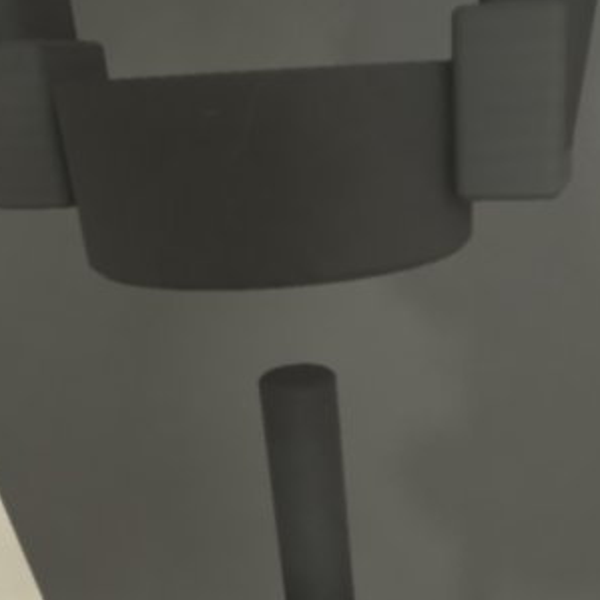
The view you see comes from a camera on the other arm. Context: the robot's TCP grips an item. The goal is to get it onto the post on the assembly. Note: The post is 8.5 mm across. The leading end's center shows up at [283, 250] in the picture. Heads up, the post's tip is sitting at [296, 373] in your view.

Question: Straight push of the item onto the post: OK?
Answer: Yes. It's lined up and straight, so push it straight on.
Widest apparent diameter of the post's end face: 69 px
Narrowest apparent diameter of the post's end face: 21 px
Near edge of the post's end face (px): [297, 384]
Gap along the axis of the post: 12.9 mm
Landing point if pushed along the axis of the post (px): [296, 373]
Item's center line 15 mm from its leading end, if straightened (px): [266, 83]
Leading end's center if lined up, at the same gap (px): [283, 250]
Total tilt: 0 degrees
